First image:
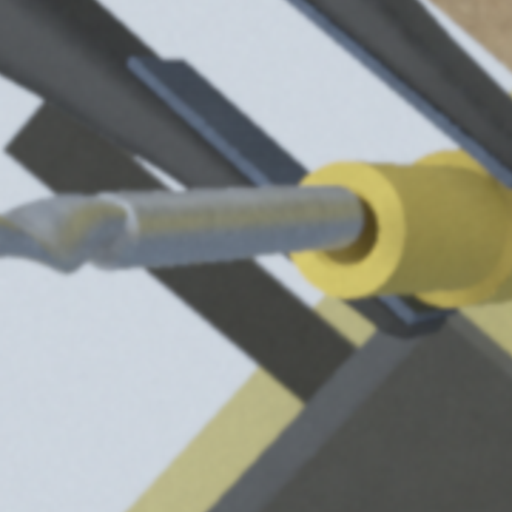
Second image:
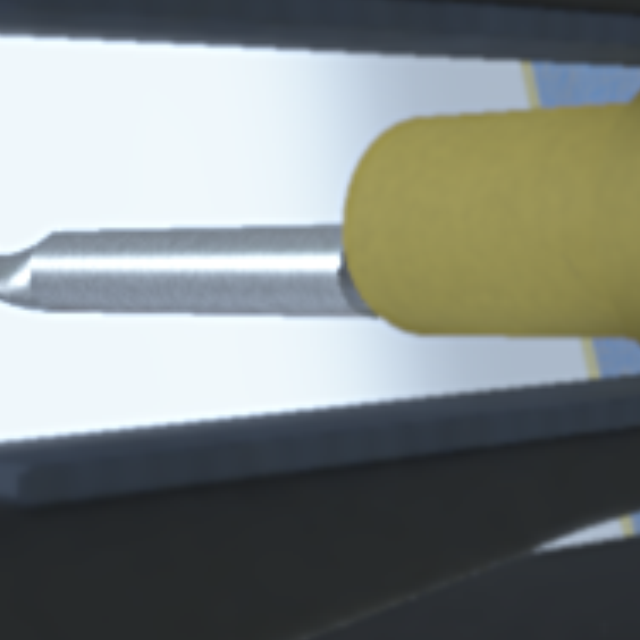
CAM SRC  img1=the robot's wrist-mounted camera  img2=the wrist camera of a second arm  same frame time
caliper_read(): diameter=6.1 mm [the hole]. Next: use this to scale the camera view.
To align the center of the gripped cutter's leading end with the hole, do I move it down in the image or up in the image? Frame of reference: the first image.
down
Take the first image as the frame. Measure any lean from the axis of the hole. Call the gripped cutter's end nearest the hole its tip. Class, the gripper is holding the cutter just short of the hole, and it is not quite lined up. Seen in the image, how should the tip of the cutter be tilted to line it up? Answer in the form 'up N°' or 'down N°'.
down 2°
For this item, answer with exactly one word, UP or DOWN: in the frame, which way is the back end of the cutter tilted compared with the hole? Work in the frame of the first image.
DOWN
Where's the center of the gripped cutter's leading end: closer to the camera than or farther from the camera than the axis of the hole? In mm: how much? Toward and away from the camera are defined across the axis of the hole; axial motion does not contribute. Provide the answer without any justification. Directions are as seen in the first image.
closer, 2 mm
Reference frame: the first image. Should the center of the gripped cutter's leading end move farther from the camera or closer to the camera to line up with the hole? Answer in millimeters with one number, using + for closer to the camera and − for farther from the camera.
-2
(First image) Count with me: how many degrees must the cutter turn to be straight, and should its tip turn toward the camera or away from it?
2 degrees, toward the camera.
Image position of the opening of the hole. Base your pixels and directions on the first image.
(344, 229)
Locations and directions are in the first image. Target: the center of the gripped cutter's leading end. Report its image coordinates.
(337, 216)
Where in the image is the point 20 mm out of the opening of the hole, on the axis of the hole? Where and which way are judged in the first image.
(202, 230)
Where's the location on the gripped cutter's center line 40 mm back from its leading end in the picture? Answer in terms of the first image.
(16, 238)
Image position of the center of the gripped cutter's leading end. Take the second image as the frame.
(384, 270)
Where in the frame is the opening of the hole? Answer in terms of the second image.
(430, 225)
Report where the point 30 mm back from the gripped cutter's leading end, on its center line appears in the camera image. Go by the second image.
(73, 271)
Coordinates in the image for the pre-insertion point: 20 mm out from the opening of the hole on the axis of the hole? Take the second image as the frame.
(187, 232)
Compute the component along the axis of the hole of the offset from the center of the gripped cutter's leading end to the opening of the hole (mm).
5 mm
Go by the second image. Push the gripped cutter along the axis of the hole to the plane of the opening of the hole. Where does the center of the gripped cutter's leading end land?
(449, 269)
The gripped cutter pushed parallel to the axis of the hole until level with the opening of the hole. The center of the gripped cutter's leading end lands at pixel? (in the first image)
(369, 216)
